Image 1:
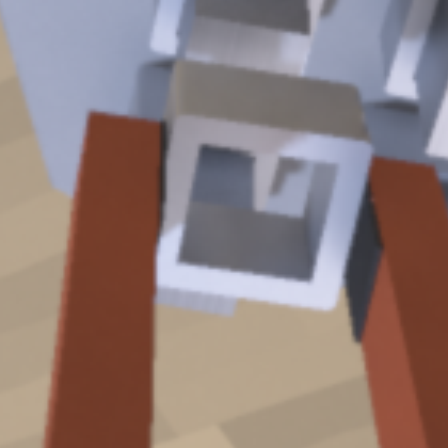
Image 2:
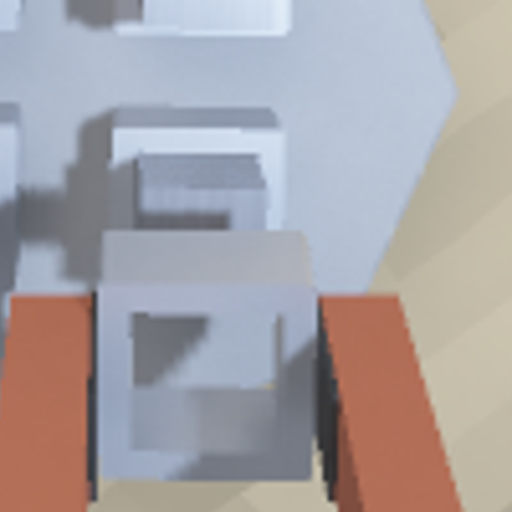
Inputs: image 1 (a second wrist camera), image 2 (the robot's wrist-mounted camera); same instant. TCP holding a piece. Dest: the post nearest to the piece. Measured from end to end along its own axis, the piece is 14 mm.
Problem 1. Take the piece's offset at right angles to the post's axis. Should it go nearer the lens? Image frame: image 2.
Yes
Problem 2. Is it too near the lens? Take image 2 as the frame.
No
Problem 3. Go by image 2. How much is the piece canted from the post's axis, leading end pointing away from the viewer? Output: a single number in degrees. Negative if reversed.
-8
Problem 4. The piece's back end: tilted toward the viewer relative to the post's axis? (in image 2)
no
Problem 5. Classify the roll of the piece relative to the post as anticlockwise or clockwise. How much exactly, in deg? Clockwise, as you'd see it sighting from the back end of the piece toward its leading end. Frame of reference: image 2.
1° anticlockwise
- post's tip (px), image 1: (241, 72)
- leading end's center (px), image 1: (250, 151)
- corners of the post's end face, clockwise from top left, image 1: (195, 15), (311, 36), (285, 128), (172, 108)
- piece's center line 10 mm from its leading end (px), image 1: (255, 196)
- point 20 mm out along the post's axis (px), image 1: (240, 170)
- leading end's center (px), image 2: (203, 322)
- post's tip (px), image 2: (202, 250)
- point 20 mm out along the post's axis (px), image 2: (210, 302)
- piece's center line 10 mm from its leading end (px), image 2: (205, 366)
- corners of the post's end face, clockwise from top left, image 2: (140, 187), (268, 189), (264, 314), (137, 311)
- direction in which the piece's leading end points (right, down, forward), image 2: [0.03, -0.25, 0.97]
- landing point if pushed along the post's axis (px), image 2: (196, 270)
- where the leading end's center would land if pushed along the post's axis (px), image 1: (250, 58)
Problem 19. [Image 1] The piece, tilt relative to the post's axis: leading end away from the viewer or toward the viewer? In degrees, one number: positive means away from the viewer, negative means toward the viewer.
+8
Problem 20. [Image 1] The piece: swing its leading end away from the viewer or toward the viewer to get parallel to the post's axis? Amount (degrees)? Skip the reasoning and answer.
8° toward
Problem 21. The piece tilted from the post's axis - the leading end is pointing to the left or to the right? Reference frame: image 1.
left
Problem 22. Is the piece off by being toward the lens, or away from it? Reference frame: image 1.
Toward the lens, 2.4 mm.
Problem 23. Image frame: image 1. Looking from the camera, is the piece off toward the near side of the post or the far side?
Near side
